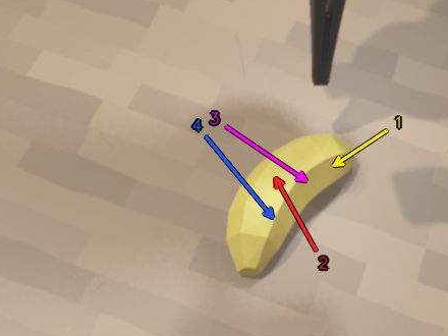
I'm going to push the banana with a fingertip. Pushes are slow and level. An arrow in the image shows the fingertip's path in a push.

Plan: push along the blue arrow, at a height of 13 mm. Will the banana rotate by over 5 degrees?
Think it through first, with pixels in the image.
The push goes from (206, 136) to (272, 217).
In the image, it goes mostly down.
The center of mass is at (285, 190).
The push's line passes left of the center of mass.
Pushing down, left of the center of mass, turns it counterclockwise.
Answer: Yes
